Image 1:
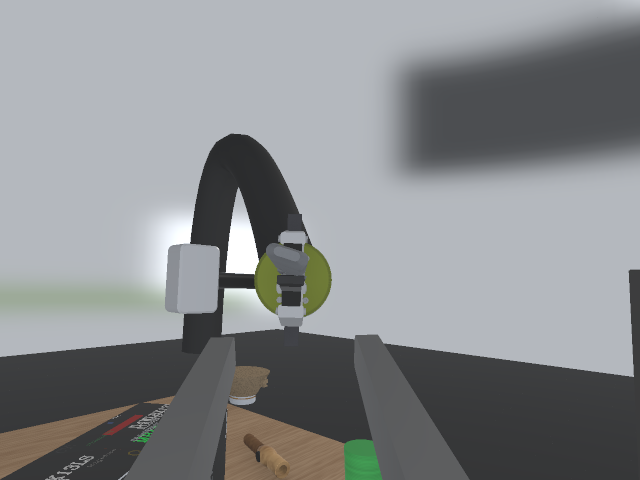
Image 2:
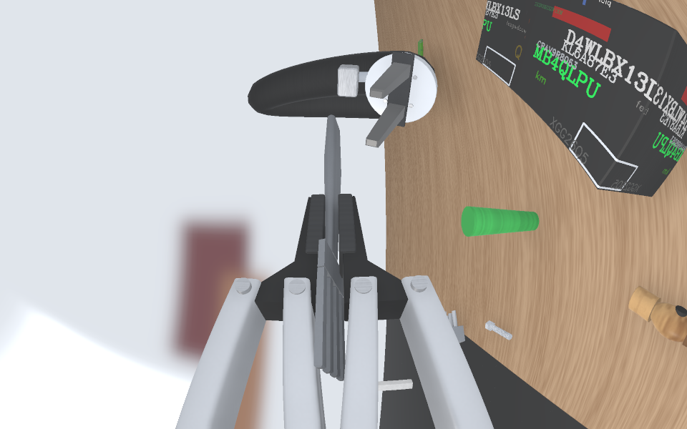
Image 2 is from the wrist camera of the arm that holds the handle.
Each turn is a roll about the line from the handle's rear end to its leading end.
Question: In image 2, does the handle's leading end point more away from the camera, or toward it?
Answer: away
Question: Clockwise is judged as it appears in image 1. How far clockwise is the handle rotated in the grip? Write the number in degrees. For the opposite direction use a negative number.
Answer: 16
